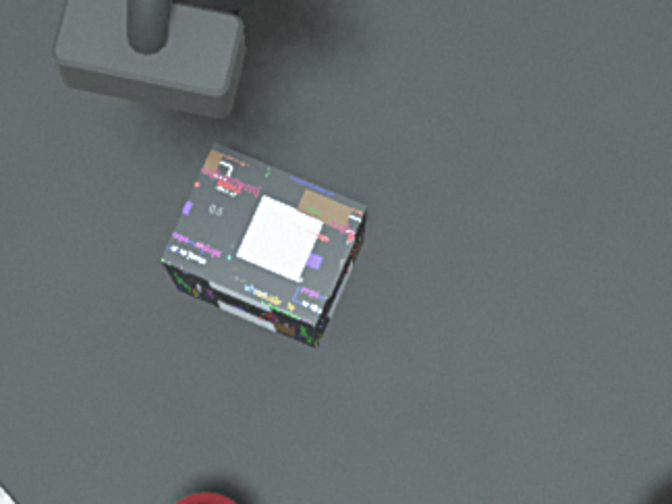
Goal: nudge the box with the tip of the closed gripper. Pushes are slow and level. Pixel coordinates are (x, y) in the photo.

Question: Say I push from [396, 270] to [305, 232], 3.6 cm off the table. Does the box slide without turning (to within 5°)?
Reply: No.
